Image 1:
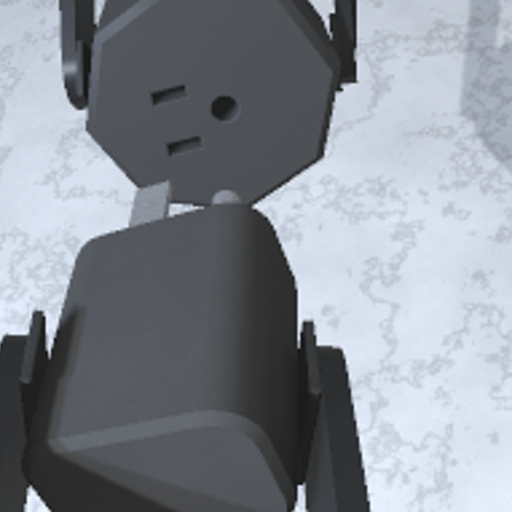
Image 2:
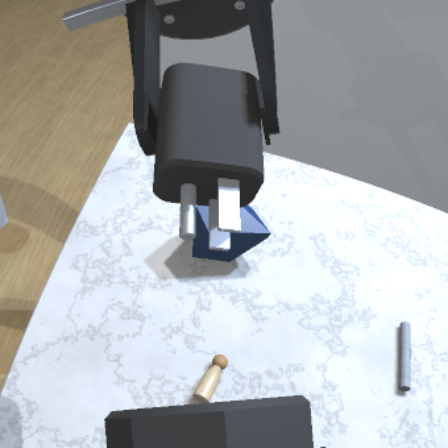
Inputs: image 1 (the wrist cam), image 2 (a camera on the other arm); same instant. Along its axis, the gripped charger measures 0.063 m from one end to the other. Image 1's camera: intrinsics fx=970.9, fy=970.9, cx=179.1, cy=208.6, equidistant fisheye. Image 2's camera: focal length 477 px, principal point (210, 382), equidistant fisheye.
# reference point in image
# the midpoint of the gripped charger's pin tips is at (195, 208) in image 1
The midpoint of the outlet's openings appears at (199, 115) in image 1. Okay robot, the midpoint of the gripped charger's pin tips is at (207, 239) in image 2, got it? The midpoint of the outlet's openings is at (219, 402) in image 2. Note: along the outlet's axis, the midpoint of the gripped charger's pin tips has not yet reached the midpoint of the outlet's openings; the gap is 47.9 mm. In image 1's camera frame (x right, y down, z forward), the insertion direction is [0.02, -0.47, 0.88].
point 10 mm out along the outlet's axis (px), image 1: (199, 133)
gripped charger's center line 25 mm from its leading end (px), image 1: (183, 301)
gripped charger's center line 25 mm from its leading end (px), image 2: (207, 170)
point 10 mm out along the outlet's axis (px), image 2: (217, 367)
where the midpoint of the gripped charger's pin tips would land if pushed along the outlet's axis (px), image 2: (221, 402)
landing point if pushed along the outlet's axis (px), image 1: (196, 105)
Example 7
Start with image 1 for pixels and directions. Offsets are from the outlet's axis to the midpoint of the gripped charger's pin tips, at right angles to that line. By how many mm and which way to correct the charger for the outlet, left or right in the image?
1 mm right
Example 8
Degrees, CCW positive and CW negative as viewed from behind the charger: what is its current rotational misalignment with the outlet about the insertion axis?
6°
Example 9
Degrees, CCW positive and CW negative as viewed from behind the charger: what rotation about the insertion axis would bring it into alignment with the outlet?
-6°
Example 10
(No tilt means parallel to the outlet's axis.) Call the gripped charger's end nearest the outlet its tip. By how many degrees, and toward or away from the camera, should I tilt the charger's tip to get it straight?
7 degrees, away from the camera.
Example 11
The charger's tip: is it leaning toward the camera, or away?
toward
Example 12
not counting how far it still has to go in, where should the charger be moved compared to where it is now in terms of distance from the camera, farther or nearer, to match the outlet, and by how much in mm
farther, 2 mm
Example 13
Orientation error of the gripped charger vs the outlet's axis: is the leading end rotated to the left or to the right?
right
